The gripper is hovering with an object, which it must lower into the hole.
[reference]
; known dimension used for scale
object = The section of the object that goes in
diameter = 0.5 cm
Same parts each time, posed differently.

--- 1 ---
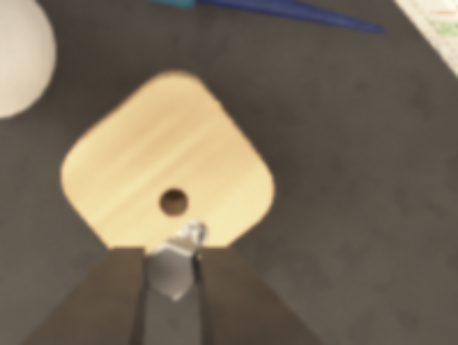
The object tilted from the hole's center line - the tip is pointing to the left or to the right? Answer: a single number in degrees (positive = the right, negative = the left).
9

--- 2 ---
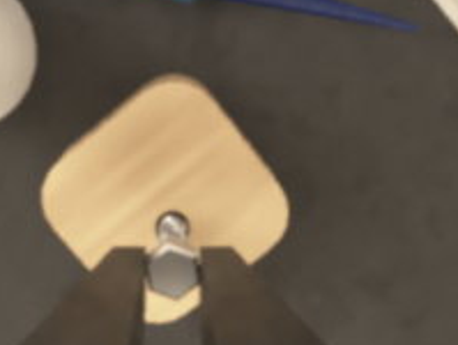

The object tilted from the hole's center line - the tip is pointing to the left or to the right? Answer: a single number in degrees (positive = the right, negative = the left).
0

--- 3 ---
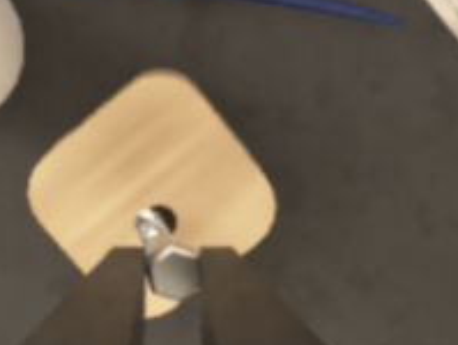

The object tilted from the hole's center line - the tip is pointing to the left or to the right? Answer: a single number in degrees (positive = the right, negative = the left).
-10

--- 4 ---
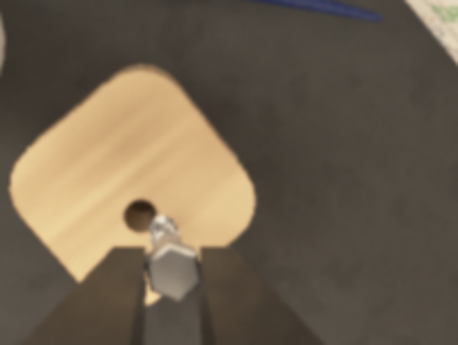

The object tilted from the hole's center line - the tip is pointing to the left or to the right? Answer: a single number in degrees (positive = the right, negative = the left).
-3

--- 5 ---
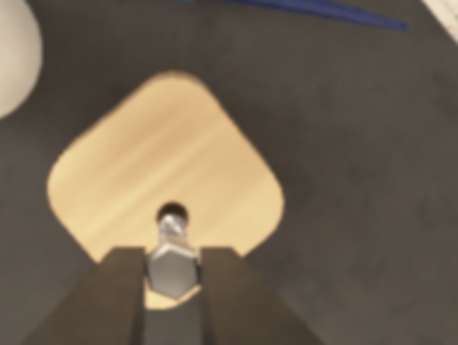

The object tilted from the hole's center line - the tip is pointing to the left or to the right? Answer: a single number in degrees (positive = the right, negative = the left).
0

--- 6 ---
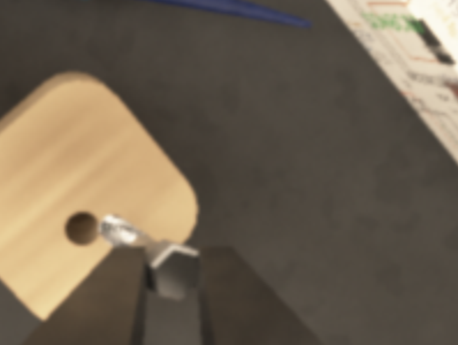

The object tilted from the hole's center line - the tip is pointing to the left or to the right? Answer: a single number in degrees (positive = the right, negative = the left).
-14

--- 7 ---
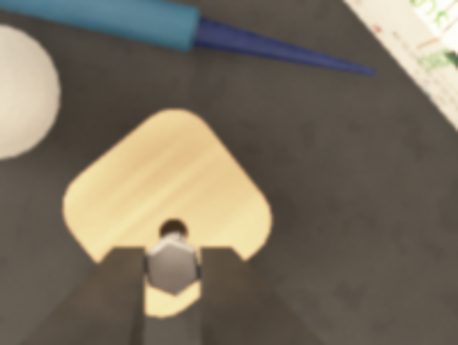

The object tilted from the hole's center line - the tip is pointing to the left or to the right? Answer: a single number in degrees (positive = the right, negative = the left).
0

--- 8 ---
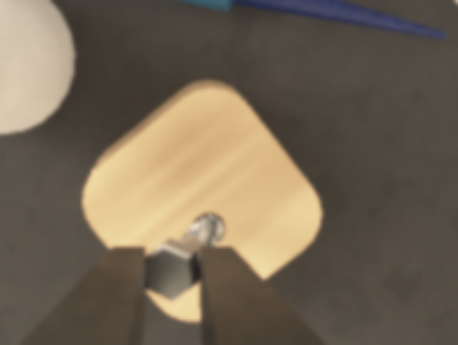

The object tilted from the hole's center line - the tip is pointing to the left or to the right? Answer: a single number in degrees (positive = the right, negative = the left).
15
